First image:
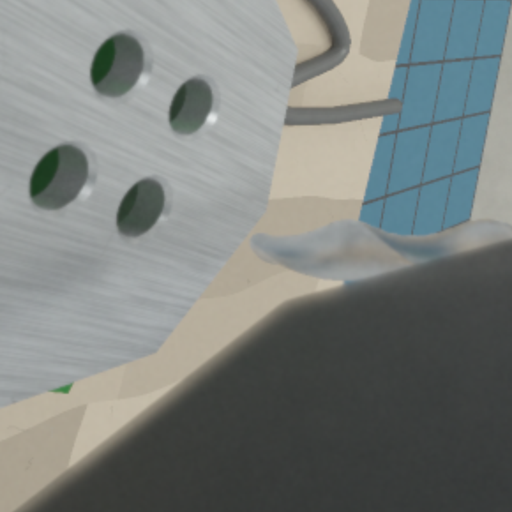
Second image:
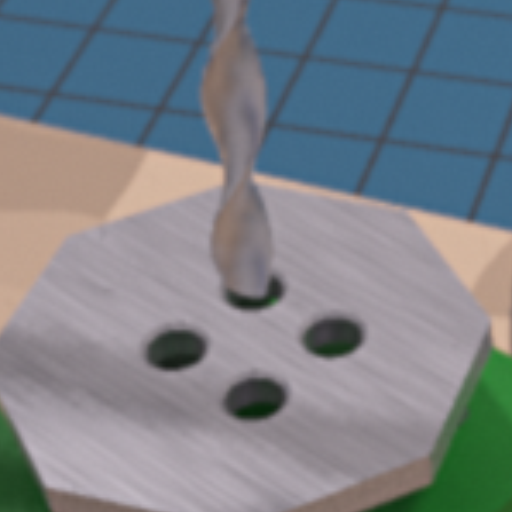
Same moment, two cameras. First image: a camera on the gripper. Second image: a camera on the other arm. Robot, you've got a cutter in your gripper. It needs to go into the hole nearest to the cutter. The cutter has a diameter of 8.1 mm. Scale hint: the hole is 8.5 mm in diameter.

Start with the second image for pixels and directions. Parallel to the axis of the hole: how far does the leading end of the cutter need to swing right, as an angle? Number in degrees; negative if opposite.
5
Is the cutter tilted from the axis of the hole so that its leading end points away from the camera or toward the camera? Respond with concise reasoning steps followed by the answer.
If it were straight, the cutter would be seen about 48° from end-on
It's seen about 65° from end-on
Its back end leans 65 - 48 = 17° away from the camera, so its leading end points toward the camera
Final answer: toward
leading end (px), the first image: (269, 249)
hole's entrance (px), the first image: (145, 209)
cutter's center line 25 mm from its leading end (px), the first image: (432, 250)
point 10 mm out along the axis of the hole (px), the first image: (204, 229)
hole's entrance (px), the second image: (254, 395)
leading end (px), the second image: (243, 286)
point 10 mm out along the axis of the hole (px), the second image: (246, 342)
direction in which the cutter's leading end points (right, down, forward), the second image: [-0.04, 0.88, 0.48]
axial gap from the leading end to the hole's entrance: 20.1 mm
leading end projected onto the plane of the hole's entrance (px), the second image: (259, 395)
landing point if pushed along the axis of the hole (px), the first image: (149, 207)
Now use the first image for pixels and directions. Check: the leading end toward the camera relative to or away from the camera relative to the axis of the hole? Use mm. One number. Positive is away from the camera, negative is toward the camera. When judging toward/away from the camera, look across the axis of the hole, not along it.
0.6
